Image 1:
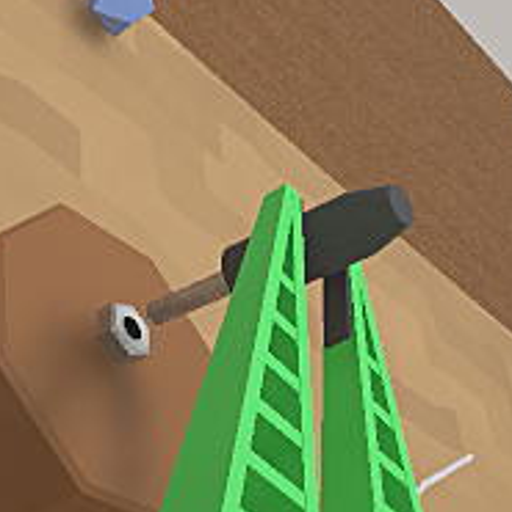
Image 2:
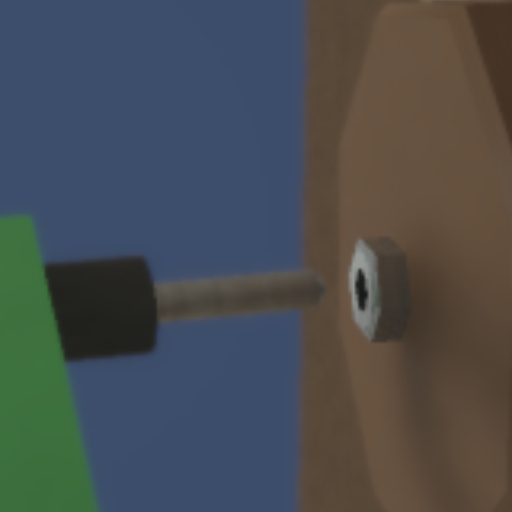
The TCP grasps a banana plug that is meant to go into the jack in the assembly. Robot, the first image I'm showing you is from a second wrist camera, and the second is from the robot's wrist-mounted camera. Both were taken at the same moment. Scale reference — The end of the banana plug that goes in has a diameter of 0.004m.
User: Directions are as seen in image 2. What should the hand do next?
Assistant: Swing the banana plug's back end 3° up in the image and 7° away from the camera, pivoting on its tip. Move the banana plug 0.6 mm towards the camera. Then push it straight in.
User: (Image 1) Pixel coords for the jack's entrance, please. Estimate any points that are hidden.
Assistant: [132, 328]
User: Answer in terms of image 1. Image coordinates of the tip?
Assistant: [152, 314]
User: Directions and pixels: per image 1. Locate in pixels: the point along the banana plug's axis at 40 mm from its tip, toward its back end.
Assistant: [363, 222]
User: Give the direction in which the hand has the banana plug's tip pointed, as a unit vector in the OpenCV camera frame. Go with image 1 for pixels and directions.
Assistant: [-0.80, 0.47, 0.37]
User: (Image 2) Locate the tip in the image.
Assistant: [319, 288]
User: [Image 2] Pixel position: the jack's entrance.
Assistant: [361, 289]
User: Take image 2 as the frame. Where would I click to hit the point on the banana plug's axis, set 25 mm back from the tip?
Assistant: [75, 310]
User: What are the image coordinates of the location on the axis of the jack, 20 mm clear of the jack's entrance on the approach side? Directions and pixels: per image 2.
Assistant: [162, 298]
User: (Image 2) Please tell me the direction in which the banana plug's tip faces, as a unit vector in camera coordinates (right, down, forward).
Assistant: [0.99, -0.08, 0.11]
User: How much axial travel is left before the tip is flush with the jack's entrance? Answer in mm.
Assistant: 4.1 mm
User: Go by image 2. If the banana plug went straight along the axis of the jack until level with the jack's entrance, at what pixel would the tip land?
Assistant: [360, 286]
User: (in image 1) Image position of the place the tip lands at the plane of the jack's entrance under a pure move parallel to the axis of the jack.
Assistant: [132, 325]
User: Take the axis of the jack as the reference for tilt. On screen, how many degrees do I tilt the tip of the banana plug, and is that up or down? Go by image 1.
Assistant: 5°, down
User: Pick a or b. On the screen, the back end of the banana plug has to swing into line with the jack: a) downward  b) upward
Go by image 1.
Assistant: b
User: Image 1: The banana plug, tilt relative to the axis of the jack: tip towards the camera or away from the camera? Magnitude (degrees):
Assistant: Away, 6°
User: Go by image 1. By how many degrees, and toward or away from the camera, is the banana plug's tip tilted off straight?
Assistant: 6 degrees, away from the camera.
